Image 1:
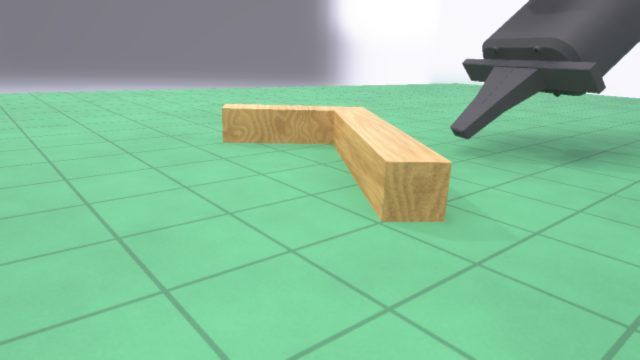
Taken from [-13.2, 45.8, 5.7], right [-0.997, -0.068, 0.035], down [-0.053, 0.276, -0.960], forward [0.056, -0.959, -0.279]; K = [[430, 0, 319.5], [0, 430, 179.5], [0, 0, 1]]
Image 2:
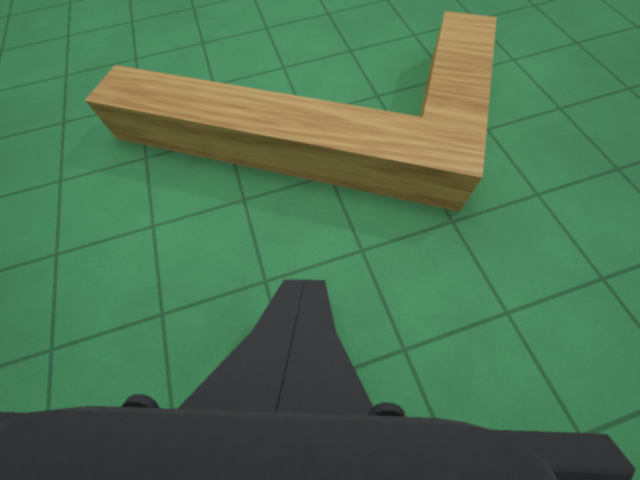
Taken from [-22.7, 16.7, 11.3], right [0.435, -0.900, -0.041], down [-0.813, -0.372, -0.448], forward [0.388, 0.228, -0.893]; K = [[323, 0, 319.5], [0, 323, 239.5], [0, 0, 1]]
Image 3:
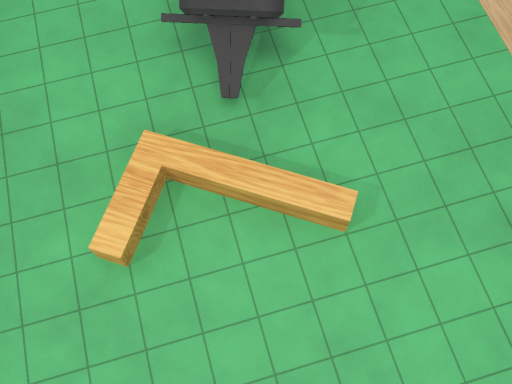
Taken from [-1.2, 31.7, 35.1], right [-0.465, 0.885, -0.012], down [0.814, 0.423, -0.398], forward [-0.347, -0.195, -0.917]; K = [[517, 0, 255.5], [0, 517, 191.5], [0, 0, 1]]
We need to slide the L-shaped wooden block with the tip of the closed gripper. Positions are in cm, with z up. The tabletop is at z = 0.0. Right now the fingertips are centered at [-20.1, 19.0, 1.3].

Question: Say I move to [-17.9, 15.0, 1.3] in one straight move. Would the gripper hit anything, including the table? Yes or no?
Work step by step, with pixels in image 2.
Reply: Path of the gripper's tip: [304, 288] to [447, 277]
Height above the table: 1.3 cm to 1.3 cm
Nothing is in the way.
Answer: No
